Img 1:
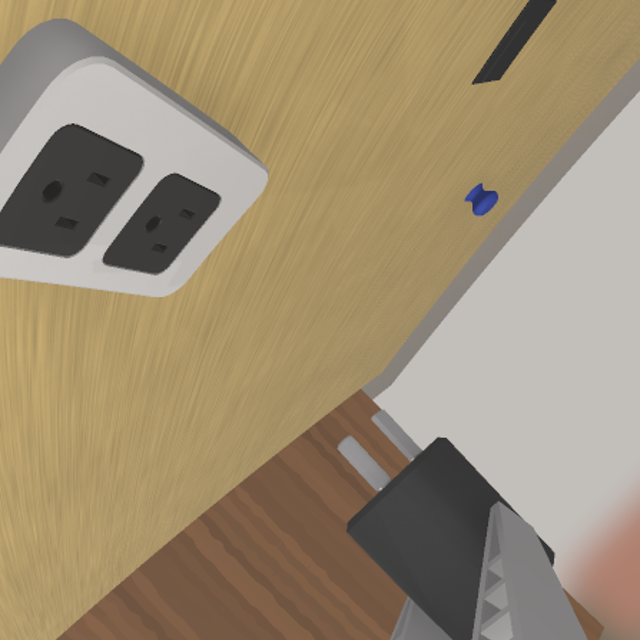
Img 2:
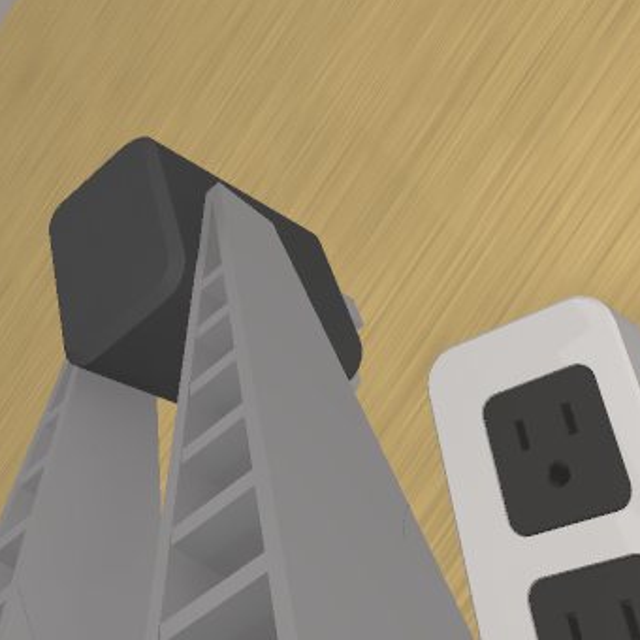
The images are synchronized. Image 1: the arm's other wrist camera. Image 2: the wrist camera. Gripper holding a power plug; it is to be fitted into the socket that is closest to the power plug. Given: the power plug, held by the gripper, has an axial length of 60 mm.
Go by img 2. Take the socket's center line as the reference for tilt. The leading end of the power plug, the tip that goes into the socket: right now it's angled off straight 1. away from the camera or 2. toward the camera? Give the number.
1

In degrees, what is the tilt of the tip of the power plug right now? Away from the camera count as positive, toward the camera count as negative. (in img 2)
+2°

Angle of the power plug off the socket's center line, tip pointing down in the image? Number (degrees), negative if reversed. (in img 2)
1

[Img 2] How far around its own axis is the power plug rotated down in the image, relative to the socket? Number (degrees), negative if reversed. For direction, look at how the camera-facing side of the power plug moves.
-13

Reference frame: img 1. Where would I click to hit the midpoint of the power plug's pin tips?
x=353, y=434

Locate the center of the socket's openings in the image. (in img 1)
x=164, y=228

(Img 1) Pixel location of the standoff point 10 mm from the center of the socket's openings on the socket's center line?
x=184, y=250

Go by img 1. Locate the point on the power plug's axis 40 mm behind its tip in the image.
x=462, y=550

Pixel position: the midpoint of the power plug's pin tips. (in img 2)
x=340, y=355

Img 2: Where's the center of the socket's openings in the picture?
x=551, y=448

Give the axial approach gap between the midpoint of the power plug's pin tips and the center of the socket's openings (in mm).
79.7 mm

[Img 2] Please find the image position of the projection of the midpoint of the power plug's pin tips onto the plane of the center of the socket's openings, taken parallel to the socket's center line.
x=554, y=449

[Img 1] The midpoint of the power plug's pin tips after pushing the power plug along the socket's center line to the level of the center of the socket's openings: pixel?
x=162, y=230

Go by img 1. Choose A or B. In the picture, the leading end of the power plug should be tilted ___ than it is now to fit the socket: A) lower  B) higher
A

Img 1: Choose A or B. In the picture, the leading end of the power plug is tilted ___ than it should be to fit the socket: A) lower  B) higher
B
